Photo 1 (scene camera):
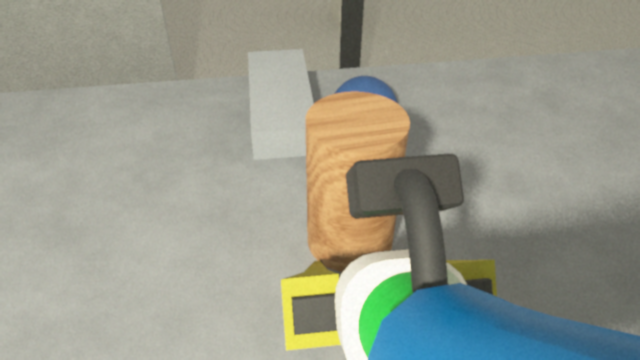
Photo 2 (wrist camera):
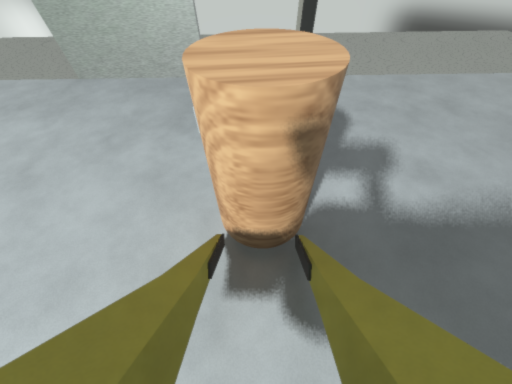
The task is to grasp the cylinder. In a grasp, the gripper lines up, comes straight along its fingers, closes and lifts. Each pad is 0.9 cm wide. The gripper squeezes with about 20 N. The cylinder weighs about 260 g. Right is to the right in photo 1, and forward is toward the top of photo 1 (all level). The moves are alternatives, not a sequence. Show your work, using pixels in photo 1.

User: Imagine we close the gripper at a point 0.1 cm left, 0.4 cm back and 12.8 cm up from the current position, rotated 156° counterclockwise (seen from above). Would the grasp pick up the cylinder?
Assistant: Open fingertips: (322, 119) and (406, 134)
Their height above the table: 13.7 cm
Way in: clear.
Between the pads: nothing. They close 2.2 cm to the side of it.
Answer: No.

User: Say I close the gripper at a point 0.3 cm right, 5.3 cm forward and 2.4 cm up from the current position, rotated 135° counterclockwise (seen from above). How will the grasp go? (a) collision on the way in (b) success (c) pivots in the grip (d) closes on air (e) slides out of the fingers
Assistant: Open fingertips: (331, 178) and (383, 205)
Their height above the table: 3.3 cm
Way in: a finger hits the cylinder at (392, 184).
Answer: a
